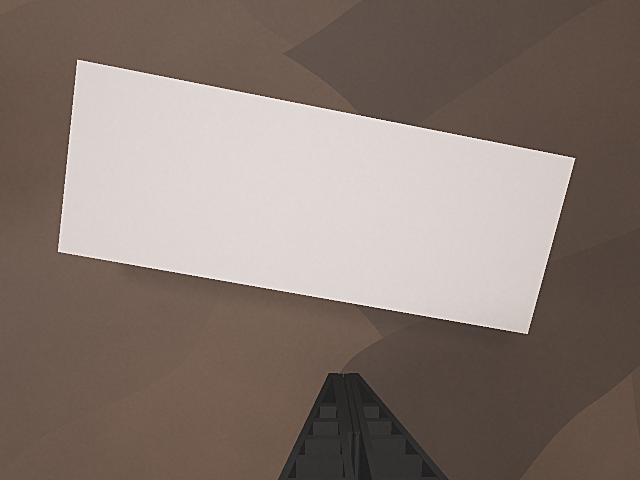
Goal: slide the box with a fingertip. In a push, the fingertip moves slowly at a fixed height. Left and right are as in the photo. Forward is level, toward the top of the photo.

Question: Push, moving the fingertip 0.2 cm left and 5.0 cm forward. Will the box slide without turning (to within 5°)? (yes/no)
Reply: no

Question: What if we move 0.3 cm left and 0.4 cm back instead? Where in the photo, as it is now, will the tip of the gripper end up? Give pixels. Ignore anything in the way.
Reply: [331, 413]

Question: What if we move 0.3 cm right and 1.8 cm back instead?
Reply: [354, 461]

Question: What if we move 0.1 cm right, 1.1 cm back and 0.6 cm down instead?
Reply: [343, 425]
